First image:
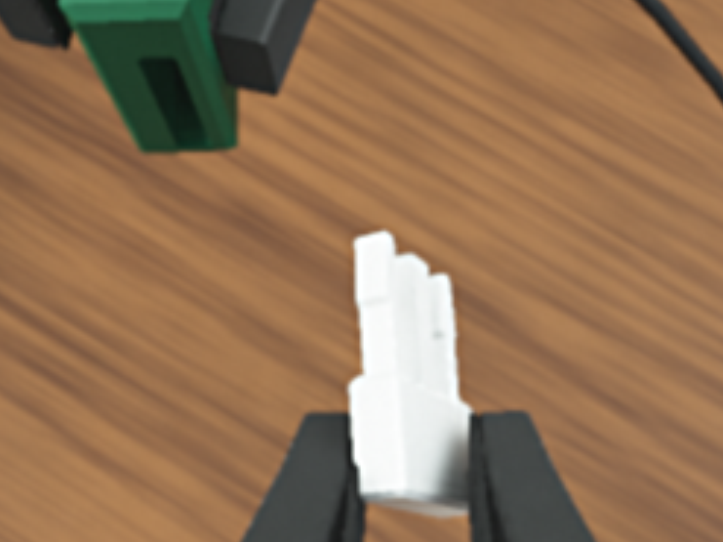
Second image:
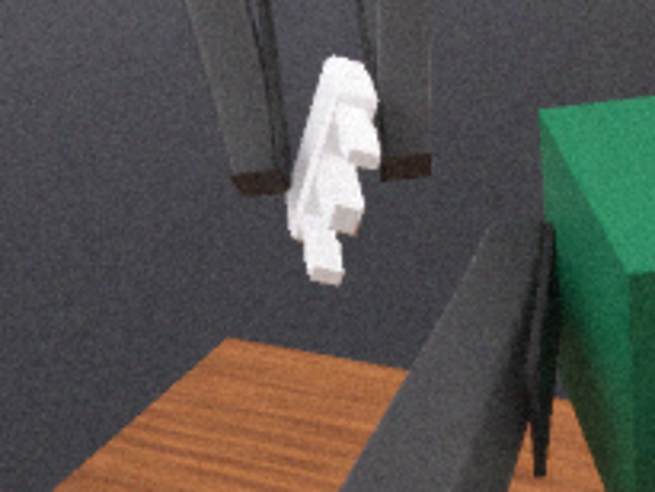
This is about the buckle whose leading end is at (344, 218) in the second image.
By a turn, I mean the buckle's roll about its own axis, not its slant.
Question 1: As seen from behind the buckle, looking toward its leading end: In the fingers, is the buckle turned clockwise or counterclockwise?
counterclockwise

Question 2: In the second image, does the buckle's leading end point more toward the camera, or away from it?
toward

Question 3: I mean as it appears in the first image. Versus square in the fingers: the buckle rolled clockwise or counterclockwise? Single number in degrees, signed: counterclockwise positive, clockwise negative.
24.2

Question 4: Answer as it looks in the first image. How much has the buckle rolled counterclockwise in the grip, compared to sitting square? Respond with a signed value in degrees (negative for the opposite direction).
24.2
